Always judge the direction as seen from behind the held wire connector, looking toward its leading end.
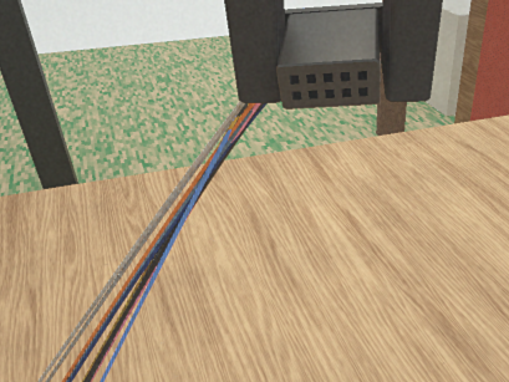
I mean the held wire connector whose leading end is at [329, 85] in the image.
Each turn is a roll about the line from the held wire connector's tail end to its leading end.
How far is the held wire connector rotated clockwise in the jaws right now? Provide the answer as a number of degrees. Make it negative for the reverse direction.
5
